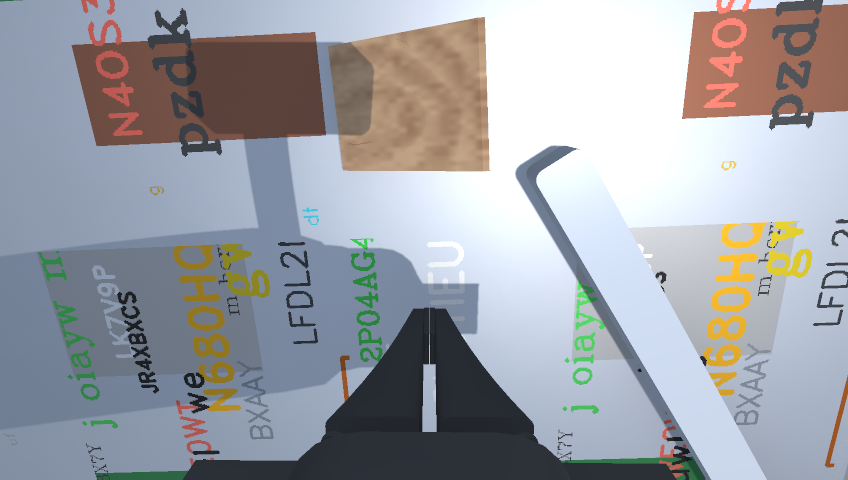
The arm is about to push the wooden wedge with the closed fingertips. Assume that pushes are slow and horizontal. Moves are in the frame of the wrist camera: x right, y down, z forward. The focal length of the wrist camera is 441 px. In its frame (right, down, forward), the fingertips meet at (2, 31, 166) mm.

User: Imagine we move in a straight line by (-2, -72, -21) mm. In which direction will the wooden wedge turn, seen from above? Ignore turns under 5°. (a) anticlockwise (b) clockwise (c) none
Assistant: c

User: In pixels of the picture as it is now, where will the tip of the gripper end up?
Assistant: (425, 114)

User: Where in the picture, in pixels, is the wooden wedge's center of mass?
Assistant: (425, 103)
